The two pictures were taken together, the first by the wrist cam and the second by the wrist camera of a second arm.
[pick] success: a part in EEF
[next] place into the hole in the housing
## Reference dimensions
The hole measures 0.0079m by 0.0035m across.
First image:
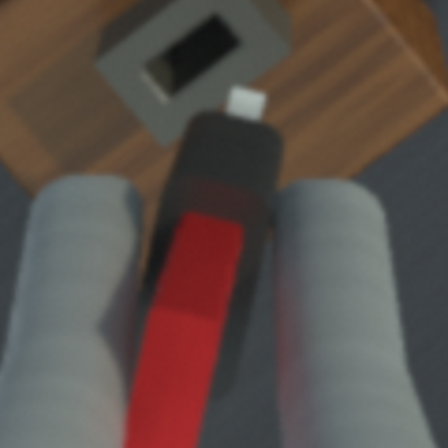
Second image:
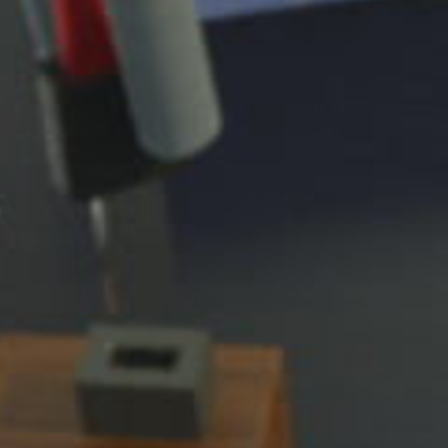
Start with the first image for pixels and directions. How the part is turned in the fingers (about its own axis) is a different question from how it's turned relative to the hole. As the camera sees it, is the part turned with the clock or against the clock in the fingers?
with

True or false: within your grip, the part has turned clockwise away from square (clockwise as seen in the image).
True

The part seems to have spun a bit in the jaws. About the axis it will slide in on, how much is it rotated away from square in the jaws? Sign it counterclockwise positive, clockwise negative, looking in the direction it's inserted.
-11°

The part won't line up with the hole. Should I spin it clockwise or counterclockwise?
Spin it 39° clockwise.

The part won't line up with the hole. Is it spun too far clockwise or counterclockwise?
It's spun 39° too far counterclockwise.

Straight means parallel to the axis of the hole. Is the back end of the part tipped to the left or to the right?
left

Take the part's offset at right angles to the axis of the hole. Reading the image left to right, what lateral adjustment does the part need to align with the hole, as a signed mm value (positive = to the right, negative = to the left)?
-4.5 mm

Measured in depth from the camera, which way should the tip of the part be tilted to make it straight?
Toward the camera

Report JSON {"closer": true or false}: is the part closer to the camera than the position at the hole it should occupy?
{"closer": false}
